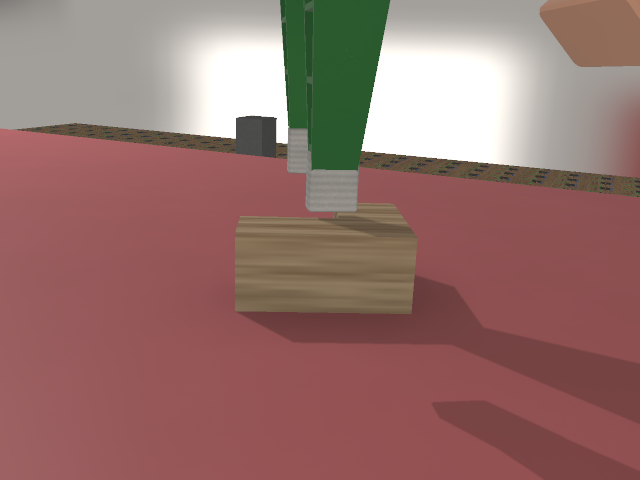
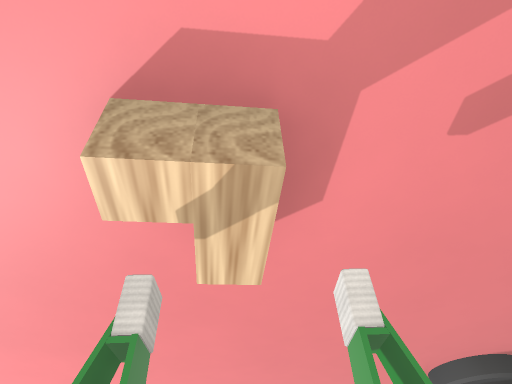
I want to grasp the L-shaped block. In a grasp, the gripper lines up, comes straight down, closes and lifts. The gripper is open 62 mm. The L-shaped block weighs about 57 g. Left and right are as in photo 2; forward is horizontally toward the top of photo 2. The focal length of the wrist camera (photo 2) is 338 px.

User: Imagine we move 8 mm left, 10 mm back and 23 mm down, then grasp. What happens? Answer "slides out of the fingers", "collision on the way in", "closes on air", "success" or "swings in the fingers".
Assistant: success

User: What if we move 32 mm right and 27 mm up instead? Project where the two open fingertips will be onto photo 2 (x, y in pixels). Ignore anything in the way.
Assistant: (252, 366) and (460, 359)

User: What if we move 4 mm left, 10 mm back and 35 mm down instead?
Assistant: (167, 225) and (308, 222)

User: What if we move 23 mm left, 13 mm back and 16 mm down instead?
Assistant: (113, 269) and (266, 265)
